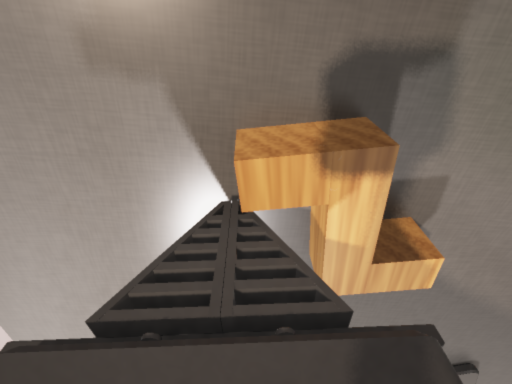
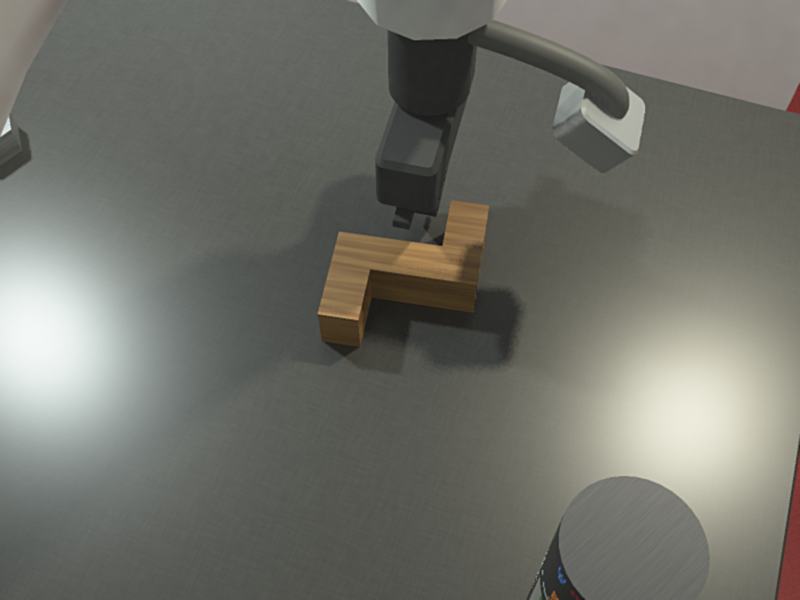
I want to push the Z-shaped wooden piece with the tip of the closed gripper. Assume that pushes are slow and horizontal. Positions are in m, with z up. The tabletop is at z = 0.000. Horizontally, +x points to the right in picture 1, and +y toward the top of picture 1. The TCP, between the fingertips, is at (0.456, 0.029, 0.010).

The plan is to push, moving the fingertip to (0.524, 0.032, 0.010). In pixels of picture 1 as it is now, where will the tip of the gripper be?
(371, 207)

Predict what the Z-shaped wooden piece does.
It slides along with almost no turn.
